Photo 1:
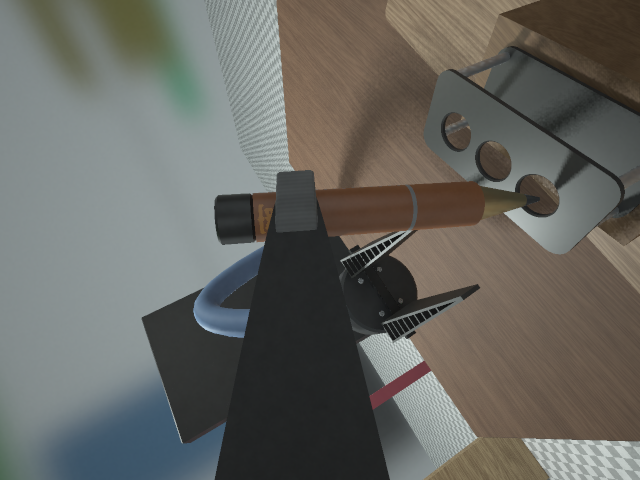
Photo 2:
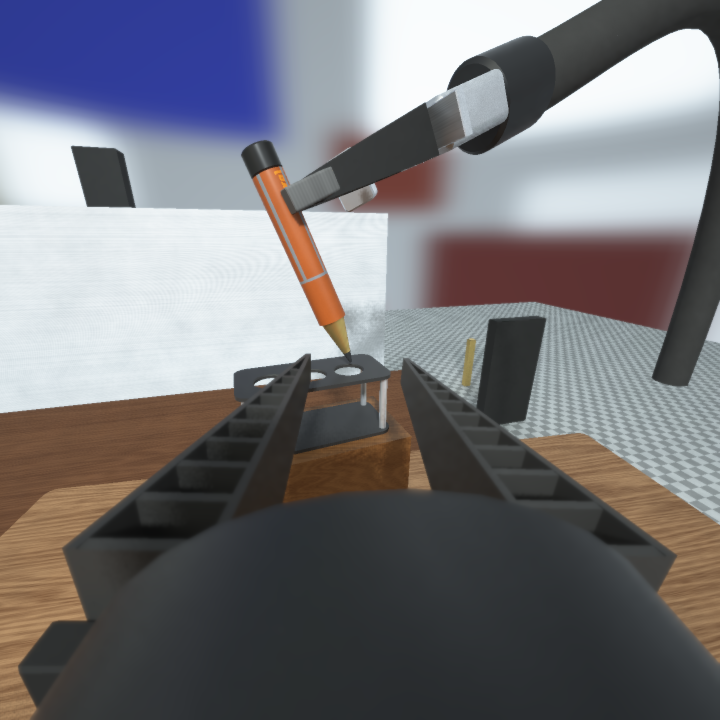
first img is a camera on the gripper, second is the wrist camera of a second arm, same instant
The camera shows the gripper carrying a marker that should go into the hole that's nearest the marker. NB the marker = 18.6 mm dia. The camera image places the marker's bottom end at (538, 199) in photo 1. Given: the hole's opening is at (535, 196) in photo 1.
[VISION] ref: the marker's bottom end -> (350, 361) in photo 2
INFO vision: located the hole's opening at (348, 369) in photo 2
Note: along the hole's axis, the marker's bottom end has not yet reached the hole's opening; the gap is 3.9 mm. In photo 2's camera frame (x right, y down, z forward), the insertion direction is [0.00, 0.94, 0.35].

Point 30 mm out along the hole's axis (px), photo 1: (486, 223)
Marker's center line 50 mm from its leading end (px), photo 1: (430, 206)
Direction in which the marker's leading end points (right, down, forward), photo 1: [0.98, -0.08, 0.16]
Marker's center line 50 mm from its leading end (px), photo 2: (320, 293)
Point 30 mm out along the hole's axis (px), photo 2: (347, 326)
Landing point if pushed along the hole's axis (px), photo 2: (351, 367)
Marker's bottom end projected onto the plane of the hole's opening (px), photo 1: (544, 195)

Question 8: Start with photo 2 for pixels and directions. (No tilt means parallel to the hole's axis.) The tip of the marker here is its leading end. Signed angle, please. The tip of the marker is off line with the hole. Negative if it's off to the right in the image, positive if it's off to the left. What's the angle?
-22°

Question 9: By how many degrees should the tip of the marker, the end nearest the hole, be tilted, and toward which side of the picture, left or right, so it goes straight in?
22° to the left

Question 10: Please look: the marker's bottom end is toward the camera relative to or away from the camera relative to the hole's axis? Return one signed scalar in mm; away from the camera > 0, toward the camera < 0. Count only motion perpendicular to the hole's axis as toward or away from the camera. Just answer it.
3.9

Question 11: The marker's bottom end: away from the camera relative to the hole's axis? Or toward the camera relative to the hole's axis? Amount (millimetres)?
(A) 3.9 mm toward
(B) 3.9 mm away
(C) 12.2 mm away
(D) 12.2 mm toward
B

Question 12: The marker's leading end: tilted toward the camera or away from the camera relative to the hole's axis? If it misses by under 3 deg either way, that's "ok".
ok

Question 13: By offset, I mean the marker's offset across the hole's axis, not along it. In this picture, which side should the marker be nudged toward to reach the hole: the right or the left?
It should be nudged toward the left.

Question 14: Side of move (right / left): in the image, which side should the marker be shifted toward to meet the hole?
Left
